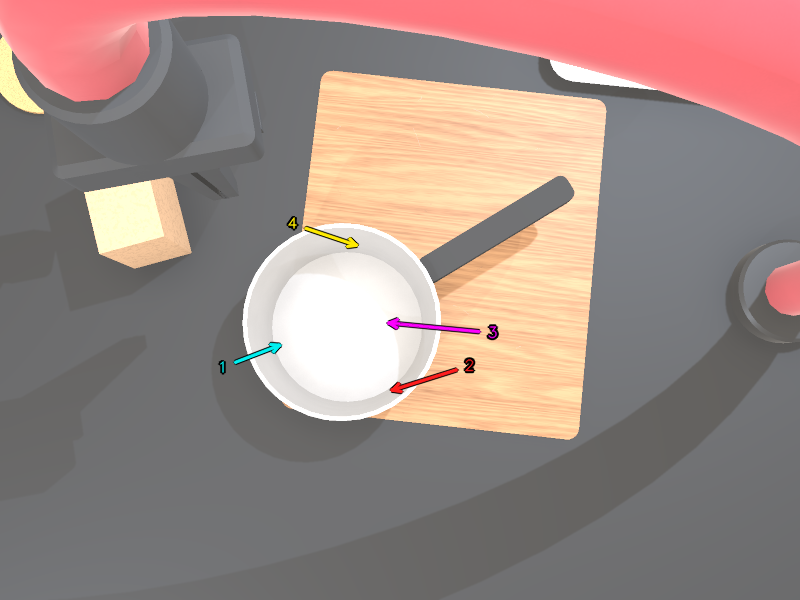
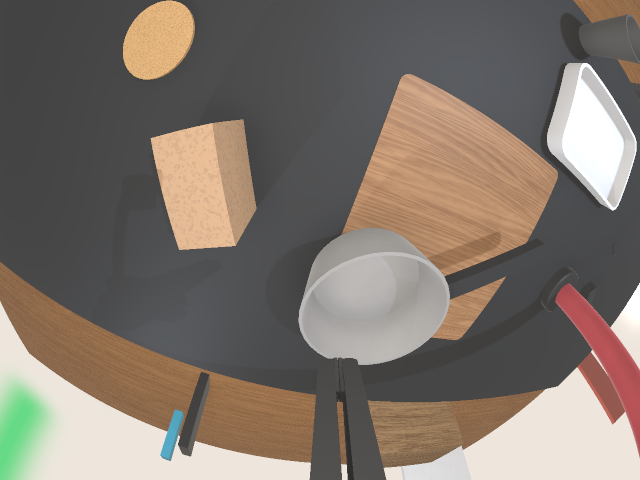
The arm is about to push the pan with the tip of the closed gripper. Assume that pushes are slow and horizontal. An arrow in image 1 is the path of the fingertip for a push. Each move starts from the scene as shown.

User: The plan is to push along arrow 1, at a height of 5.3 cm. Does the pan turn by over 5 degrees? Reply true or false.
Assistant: false

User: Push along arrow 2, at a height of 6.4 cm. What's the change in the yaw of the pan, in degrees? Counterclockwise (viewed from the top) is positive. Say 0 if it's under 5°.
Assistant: -19

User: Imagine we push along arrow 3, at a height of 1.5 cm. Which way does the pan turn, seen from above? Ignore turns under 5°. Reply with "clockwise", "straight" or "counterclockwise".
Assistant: straight
